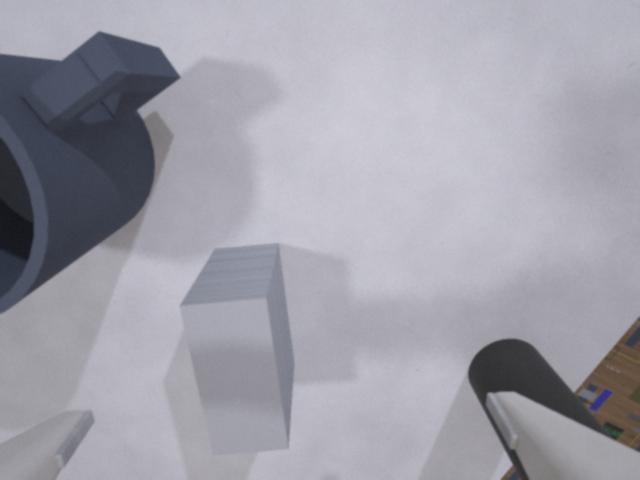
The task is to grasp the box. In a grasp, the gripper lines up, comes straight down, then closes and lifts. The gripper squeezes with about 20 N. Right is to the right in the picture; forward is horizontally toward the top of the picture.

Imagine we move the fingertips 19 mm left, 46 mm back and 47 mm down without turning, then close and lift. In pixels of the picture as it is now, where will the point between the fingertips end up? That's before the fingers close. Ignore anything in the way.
(252, 420)

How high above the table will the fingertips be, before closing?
45 mm

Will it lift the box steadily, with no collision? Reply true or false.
true

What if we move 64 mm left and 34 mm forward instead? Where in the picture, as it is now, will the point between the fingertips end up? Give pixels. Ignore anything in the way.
(25, 293)

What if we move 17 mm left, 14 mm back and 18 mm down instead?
(240, 405)
